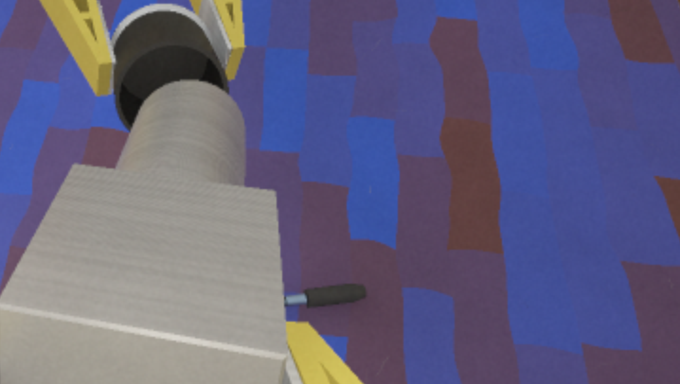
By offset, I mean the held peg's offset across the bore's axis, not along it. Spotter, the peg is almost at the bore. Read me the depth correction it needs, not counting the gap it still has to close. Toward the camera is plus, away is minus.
-0.9 mm

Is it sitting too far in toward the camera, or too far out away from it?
Too far in toward the camera

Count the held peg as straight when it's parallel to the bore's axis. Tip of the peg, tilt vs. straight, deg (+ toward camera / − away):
-6°

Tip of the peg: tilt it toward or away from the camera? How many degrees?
Toward, 6°

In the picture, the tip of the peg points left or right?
right

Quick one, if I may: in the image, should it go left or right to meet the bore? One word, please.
left

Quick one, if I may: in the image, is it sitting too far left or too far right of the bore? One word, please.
right

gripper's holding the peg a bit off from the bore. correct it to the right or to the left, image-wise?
to the left
